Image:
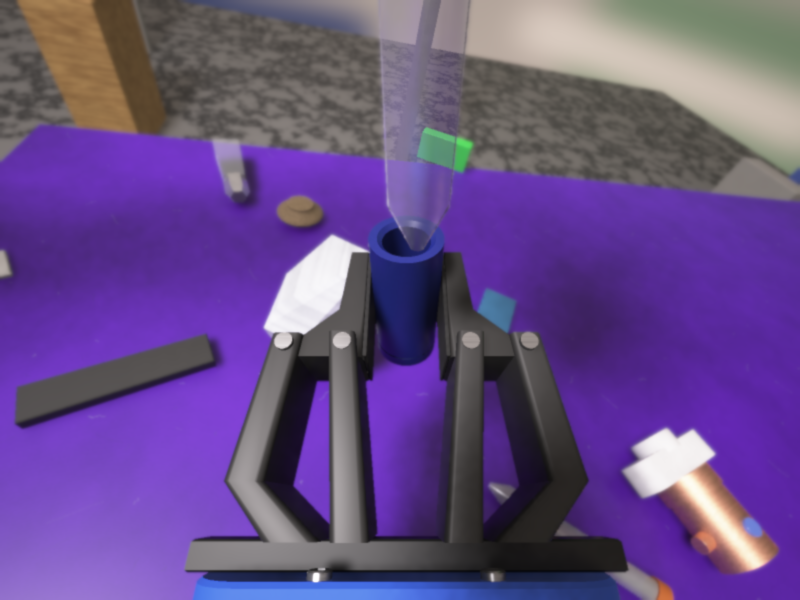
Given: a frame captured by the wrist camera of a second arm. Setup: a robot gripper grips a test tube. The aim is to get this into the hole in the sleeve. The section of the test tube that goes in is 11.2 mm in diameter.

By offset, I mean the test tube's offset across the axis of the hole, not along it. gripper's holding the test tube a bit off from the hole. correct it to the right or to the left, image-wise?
to the left
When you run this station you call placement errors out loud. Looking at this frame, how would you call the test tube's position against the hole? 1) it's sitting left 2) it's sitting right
2
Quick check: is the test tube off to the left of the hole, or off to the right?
It's off to the right.
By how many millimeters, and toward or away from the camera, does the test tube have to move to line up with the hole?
23.5 mm away from the camera.
